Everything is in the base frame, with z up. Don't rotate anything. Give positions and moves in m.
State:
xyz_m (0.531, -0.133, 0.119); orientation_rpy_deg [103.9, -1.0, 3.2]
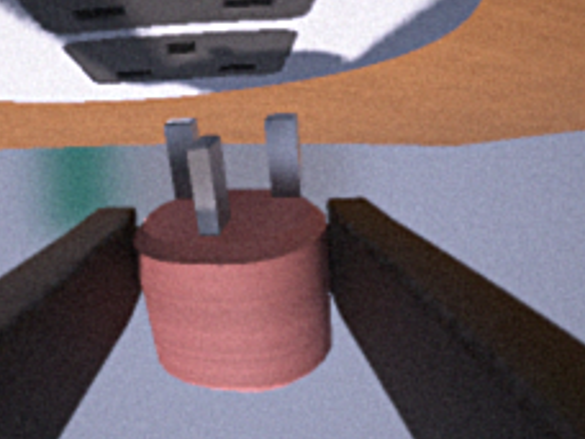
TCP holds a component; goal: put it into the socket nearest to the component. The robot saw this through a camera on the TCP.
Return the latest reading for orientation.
[103.9, -1.0, 3.2]
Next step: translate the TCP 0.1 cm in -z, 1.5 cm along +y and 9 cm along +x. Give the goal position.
(0.621, -0.118, 0.118)
